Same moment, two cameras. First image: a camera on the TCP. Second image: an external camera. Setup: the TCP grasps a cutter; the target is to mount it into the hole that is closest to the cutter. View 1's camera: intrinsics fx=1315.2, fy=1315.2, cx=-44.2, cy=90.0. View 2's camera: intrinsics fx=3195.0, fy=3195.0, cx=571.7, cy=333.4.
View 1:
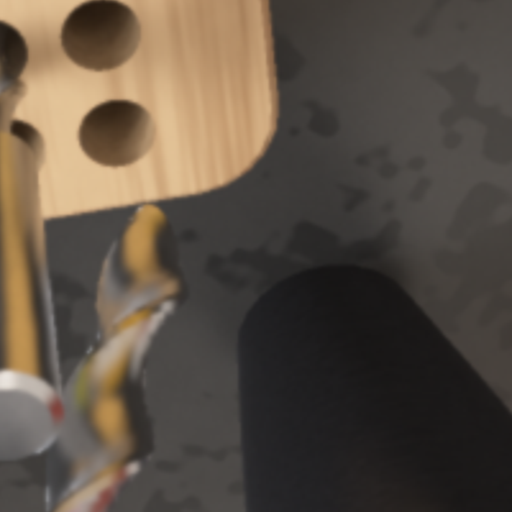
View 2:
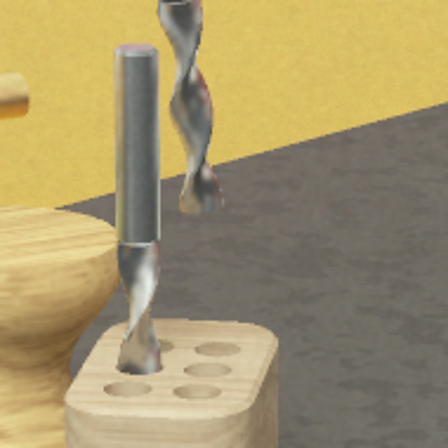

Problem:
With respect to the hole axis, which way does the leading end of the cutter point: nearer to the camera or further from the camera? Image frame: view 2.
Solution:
Further
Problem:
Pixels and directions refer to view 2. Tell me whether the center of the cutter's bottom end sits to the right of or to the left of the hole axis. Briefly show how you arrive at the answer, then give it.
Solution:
Leading end at (201, 208), hole at (217, 349)
Gap along the axis ≈ 26.3 mm
Pushed straight in, it lands at (202, 346)
Its miss has a component of 15.7 px to the left
Scale that way ≈ 5.5 px/mm
Offset = 15.7 / 5.5 = 2.9 mm
So: Left
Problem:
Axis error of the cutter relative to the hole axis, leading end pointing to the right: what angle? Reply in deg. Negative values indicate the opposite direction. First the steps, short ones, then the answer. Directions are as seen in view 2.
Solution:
Leading end at (201, 208)
30 mm back along its center line: (185, 61)
If it were straight, that would be at (200, 45)
The difference has a component of 15.2 px to the left
At about 5.7 px/mm, that's 15.2 / 5.7 = 2.7 mm
Its rear end leans asin(2.7 / 30) = 5° that way, so its leading end points to the right
So: 5
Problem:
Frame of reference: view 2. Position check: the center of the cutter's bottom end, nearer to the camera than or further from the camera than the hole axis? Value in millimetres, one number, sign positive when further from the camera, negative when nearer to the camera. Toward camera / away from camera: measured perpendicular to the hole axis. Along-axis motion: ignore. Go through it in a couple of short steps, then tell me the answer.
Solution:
View 2: leading end at (201, 208), hole at (217, 349)
View 1: leading end at (157, 240), hole at (116, 133)
Let g be the gap along the axis, d the offset away from view 2's camera, and s the offset to the right in view 2
s ≈ -2.9 mm
In view 2 it looks 25.6 mm out along the axis: 0.95 g + 0.31 d = 25.6
In view 1 it looks 1.5 mm across the axis (right is positive): 1.0 d + 0.1 s = 1.5
Solving: g = 26.4 mm, d = 1.8 mm
So: 1.8
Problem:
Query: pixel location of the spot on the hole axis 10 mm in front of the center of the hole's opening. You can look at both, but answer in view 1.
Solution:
(127, 179)
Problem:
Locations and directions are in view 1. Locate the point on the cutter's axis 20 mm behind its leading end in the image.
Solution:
(119, 376)
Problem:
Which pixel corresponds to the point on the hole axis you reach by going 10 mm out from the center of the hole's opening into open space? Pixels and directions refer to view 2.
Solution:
(217, 297)
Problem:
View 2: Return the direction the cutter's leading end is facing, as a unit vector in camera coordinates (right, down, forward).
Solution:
[0.03, 0.83, 0.55]
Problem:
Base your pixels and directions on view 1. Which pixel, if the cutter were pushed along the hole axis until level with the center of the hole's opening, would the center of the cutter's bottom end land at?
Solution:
(124, 107)
